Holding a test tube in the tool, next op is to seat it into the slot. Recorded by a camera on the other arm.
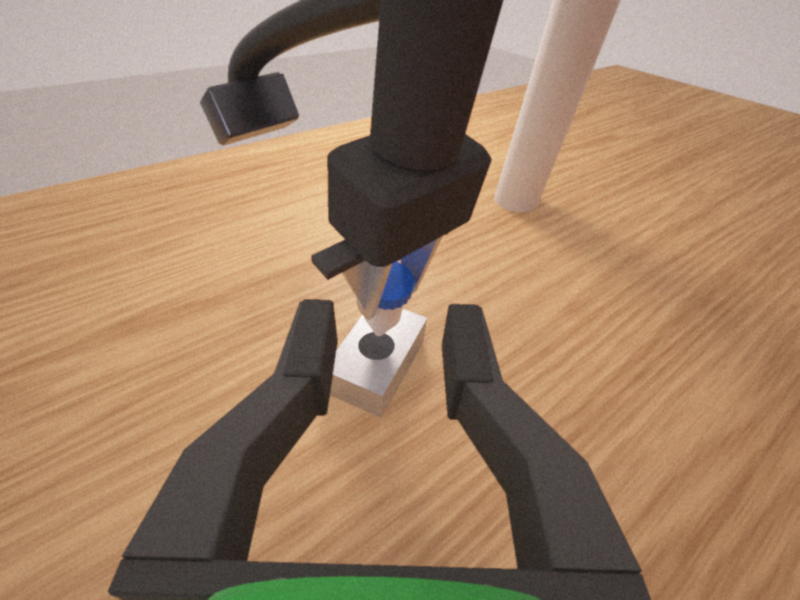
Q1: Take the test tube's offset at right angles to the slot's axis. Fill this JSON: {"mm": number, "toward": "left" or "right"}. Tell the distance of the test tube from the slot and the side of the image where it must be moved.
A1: {"mm": 1.6, "toward": "left"}
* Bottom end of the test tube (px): [378, 332]
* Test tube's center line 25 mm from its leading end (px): [382, 313]
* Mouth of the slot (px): [376, 345]
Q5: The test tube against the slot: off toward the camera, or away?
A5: away
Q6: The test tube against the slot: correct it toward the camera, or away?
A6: toward the camera
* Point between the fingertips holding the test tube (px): [386, 301]
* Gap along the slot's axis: 0.0043 m
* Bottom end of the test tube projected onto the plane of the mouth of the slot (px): [378, 335]
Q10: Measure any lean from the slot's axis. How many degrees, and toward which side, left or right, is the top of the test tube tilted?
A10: 4 degrees, right
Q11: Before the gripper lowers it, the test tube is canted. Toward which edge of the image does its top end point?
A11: Right
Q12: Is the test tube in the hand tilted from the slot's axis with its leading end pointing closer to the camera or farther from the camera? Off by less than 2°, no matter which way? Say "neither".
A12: Farther
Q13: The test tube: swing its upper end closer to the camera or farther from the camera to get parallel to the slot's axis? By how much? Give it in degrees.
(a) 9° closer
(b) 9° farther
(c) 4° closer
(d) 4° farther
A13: b
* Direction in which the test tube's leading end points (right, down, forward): [-0.12, 0.59, 0.80]
